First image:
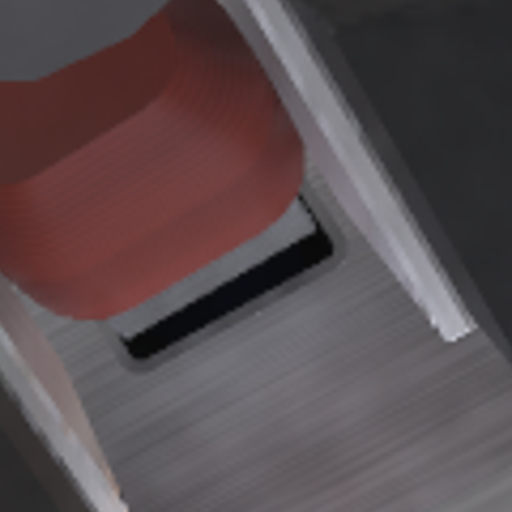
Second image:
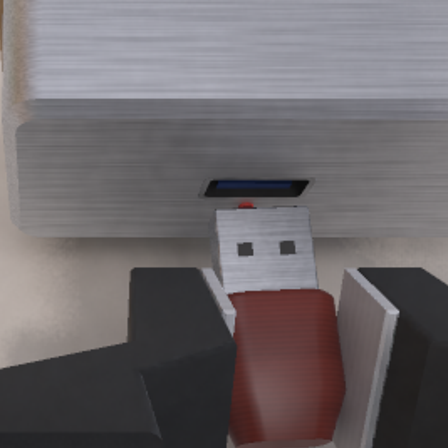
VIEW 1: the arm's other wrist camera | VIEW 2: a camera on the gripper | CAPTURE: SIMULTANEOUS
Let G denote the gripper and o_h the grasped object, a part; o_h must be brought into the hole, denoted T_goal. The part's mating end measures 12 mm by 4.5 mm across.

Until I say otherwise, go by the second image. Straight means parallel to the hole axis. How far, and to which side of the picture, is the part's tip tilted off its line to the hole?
3° to the left
